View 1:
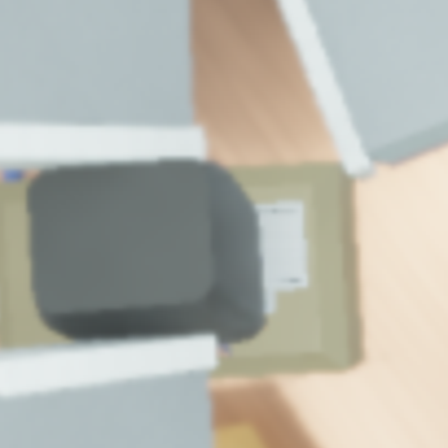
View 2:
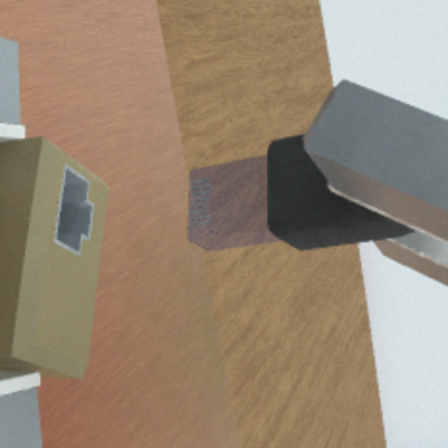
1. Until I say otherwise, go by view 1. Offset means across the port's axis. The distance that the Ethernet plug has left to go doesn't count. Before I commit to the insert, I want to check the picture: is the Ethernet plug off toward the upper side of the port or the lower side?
It's off toward the lower side in the picture.
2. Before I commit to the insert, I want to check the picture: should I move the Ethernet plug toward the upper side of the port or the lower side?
Move it toward the upper side in the picture.
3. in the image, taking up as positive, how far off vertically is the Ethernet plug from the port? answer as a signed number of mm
-4 mm
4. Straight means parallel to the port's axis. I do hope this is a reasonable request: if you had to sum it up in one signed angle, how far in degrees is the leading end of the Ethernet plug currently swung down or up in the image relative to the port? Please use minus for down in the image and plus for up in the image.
-9°
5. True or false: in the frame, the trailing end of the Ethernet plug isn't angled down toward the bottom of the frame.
True
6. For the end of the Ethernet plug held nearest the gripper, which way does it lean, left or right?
right
